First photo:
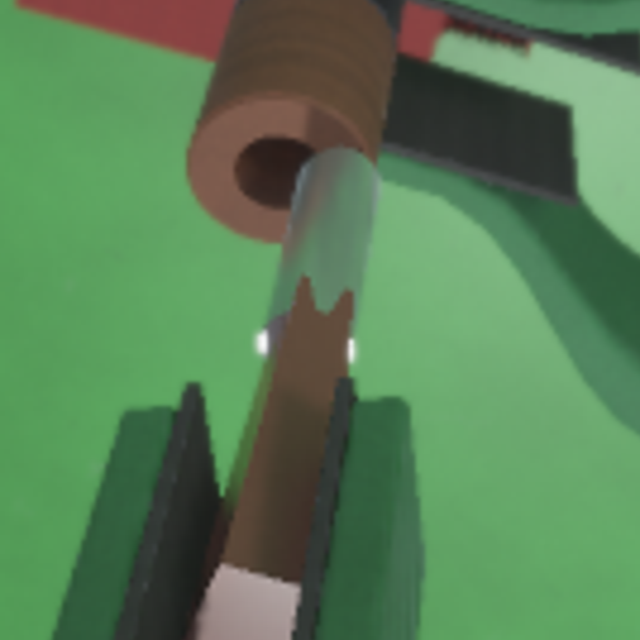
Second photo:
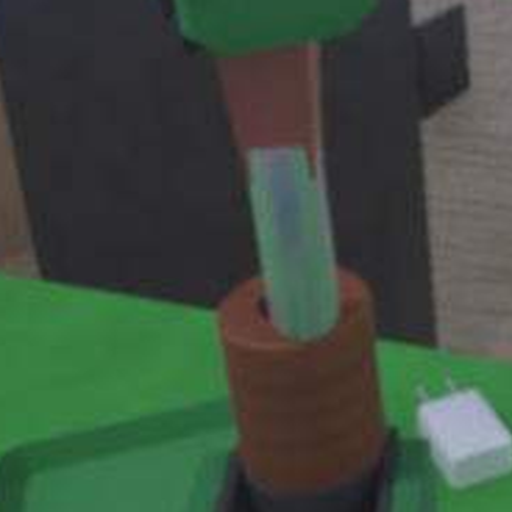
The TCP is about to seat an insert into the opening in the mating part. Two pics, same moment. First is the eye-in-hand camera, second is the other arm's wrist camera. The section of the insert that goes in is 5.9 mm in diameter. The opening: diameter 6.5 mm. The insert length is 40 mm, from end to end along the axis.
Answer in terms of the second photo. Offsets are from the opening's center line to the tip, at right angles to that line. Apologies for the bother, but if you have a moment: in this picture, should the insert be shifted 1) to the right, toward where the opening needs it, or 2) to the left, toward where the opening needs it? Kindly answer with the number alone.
2
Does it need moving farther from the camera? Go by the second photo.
Yes.
